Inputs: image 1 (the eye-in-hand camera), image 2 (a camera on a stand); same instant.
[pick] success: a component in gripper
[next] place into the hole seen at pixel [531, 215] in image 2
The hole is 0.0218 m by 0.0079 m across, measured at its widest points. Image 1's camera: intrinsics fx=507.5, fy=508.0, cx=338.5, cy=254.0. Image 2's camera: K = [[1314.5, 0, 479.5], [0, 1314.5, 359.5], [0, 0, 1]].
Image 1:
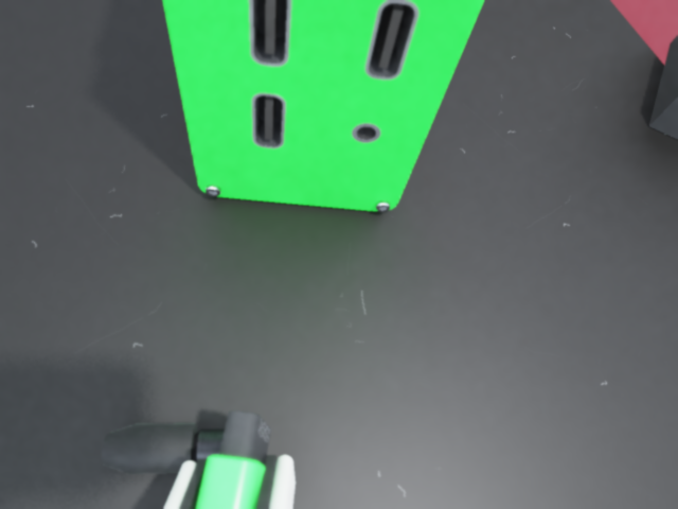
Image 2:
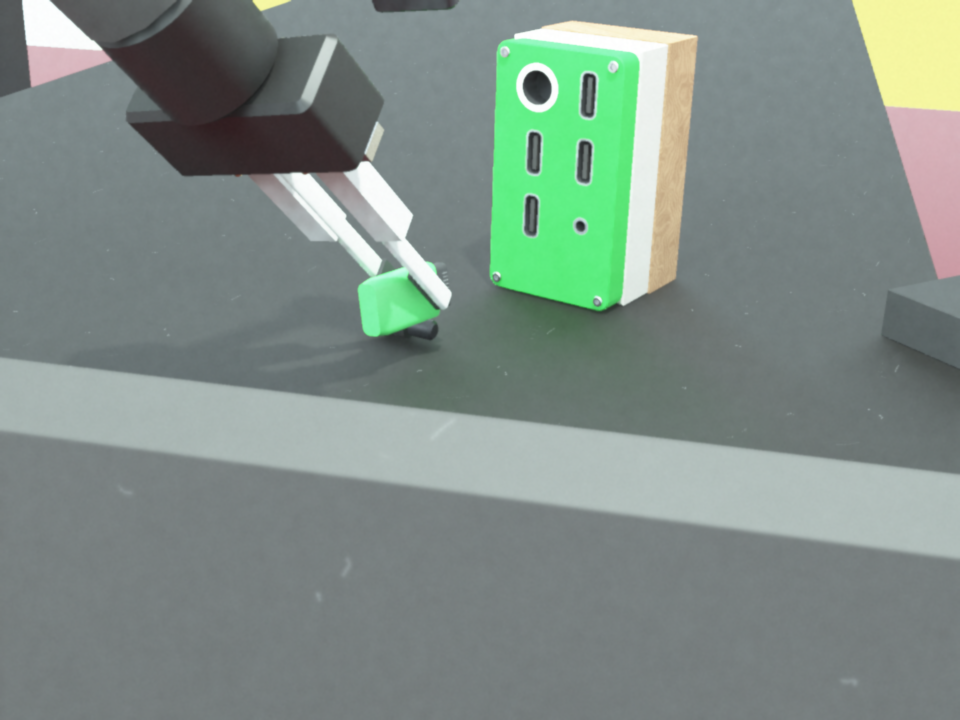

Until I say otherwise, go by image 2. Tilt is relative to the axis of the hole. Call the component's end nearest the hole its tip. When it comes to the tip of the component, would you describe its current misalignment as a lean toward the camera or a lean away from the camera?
Toward
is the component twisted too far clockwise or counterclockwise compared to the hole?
counterclockwise
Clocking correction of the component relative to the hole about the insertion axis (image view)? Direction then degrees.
CW 10 deg
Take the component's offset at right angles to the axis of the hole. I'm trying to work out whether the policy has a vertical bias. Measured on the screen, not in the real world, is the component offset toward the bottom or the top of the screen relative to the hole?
Bottom
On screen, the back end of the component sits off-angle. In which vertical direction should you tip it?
Down
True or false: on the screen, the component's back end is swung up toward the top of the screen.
True
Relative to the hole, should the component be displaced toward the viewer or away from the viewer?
Toward the viewer
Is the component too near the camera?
No
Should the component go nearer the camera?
Yes
